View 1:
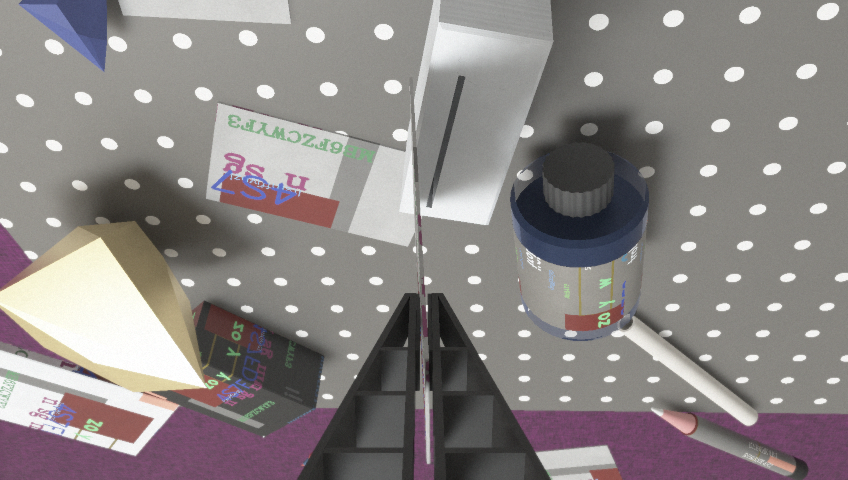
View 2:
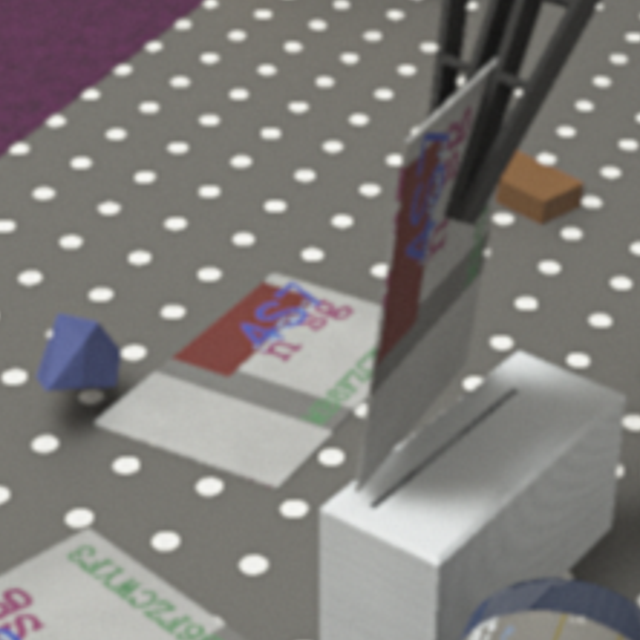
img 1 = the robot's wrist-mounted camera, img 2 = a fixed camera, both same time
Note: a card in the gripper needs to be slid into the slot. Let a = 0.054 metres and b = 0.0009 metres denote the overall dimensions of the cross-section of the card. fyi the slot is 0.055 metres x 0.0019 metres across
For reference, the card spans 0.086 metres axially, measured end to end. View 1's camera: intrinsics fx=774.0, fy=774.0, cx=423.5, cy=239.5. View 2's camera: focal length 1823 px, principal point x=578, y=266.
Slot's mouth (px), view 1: x=443, y=147
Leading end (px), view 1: x=413, y=147
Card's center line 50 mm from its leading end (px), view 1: x=420, y=287
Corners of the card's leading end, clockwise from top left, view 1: x=409, y=80, x=412, y=80, x=416, y=204, x=413, y=204
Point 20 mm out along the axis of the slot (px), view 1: x=440, y=197
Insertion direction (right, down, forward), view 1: [0.06, -0.78, 0.63]
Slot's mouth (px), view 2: x=447, y=445
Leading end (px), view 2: x=413, y=424
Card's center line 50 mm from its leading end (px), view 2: x=443, y=238
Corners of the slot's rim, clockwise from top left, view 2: x=369, y=505, x=511, y=388, x=518, y=391, x=376, y=508
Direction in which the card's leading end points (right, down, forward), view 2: [-0.17, 0.82, 0.55]
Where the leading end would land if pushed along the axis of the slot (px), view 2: x=413, y=431
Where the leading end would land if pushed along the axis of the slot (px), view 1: x=413, y=143
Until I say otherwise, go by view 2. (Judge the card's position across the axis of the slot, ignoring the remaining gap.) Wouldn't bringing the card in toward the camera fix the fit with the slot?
Yes
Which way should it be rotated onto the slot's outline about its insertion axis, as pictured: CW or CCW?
CW
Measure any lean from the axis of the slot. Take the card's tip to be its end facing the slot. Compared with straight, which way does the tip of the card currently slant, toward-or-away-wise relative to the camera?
Away from the camera
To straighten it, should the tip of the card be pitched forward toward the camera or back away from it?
The tip should be pitched forward toward the camera.
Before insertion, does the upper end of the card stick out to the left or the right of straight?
right
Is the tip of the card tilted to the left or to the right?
The tip is tilted to the left.
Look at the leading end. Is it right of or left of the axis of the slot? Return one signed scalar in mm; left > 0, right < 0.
+7.7
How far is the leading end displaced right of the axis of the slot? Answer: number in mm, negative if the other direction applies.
-7.7
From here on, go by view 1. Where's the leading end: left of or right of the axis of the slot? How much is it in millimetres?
Left, 9.1 mm
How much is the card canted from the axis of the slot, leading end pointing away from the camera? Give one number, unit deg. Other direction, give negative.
-1
